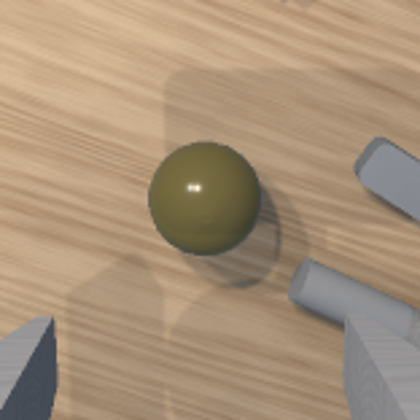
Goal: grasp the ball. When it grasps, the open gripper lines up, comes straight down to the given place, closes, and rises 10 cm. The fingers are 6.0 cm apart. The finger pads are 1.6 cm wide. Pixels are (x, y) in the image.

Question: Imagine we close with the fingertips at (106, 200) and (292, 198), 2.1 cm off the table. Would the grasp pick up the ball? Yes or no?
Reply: Yes
